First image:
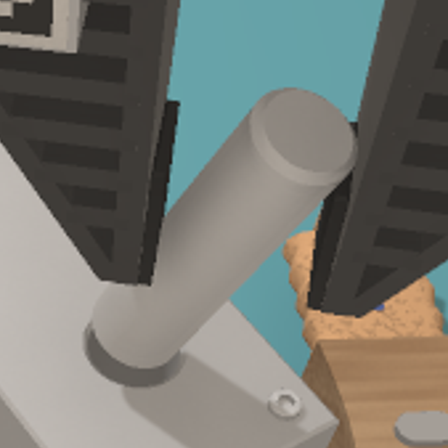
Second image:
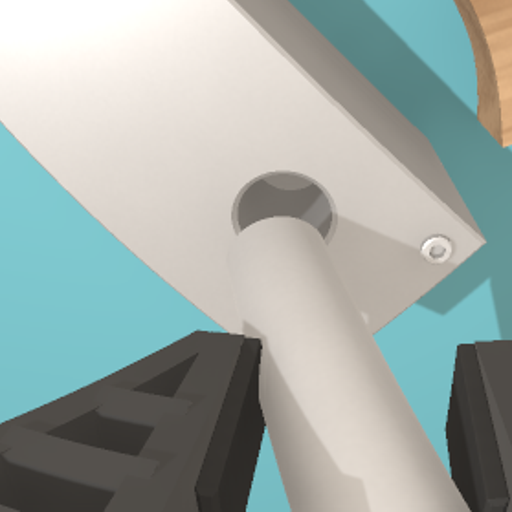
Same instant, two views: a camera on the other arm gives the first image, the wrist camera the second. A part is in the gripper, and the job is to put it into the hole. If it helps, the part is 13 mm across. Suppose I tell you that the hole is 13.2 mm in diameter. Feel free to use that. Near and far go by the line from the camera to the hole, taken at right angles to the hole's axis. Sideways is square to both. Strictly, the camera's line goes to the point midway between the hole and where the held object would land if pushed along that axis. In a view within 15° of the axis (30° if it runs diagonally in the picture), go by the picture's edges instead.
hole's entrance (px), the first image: (134,345)
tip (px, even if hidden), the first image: (133,329)
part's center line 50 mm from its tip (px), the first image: (306,133)
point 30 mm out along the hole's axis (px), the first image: (175,210)
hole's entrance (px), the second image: (284,218)
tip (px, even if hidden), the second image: (275,253)
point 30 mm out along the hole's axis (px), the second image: (272,351)
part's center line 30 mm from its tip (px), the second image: (339,423)
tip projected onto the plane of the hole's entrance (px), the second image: (277,231)
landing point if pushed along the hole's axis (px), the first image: (125,355)
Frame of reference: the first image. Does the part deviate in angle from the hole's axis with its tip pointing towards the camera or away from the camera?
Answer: away
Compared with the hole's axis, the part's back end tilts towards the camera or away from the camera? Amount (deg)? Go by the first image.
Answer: towards, 4°
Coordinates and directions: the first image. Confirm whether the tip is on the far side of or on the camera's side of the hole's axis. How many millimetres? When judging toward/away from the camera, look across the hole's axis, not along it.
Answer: camera's side, 2 mm
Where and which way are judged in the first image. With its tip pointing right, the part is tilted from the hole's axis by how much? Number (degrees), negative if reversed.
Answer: -14
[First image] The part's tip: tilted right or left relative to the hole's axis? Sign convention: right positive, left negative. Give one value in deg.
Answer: -14
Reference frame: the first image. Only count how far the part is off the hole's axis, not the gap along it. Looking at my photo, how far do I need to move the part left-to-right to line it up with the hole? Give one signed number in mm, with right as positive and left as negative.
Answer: +1 mm
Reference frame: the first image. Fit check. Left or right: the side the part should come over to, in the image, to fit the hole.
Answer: Right
